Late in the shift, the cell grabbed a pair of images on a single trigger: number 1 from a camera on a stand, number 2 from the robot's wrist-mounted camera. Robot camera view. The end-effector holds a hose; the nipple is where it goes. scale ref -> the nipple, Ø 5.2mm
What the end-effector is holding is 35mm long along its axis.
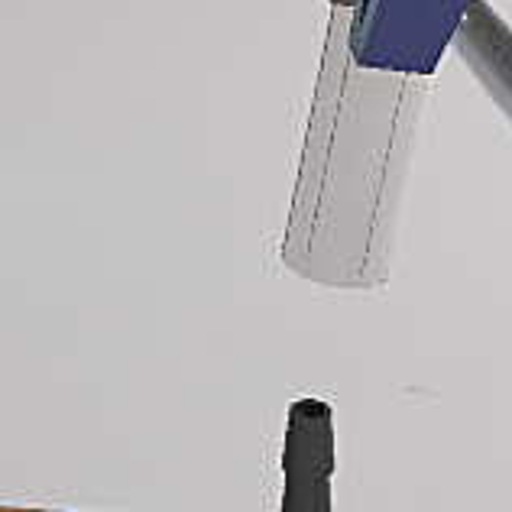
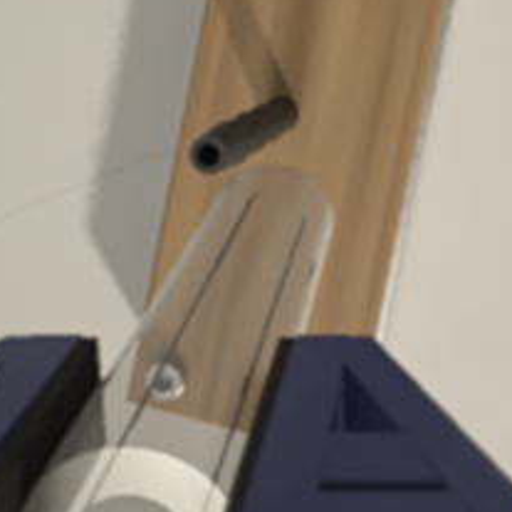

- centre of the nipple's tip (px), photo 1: (310, 410)
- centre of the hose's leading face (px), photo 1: (334, 265)
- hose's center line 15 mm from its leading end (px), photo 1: (364, 124)
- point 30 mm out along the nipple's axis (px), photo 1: (322, 133)
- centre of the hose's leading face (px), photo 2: (274, 217)
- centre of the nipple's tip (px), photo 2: (208, 155)
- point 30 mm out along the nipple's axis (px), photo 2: (38, 249)
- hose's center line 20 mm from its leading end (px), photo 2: (214, 354)
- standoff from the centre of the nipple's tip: 10.0 mm
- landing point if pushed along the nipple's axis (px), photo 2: (302, 189)
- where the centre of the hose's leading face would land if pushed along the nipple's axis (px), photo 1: (330, 353)
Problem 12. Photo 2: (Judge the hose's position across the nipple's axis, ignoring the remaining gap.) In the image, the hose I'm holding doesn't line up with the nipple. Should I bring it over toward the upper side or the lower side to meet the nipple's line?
upper
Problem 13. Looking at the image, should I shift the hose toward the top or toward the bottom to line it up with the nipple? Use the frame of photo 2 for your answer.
Shift it toward the top of the image.
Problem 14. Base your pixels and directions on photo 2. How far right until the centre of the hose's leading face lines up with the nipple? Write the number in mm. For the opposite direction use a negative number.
-10.0
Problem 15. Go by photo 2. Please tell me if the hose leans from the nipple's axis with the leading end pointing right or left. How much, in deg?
left, 5 deg
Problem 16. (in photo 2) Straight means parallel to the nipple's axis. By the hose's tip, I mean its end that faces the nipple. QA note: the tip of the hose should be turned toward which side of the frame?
Right
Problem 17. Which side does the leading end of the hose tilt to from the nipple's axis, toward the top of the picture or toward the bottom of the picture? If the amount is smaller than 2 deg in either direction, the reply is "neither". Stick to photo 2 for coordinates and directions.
up
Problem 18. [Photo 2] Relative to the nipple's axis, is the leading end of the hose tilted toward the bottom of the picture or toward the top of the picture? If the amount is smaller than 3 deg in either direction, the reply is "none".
up
